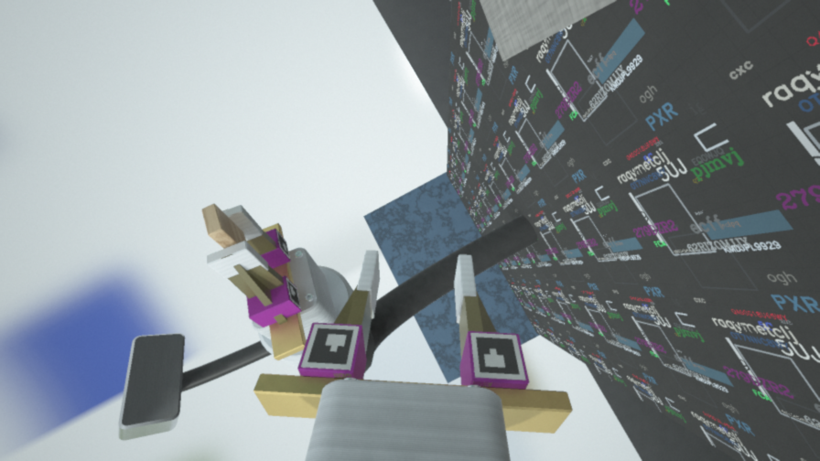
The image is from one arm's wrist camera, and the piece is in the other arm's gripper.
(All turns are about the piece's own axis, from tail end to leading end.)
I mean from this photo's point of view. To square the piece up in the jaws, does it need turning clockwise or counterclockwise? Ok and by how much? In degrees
8° clockwise
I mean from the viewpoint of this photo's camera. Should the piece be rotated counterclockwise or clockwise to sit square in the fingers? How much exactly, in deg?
8° clockwise
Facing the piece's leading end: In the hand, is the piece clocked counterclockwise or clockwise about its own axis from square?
Counterclockwise
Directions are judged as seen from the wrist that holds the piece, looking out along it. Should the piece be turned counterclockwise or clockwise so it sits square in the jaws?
Counterclockwise
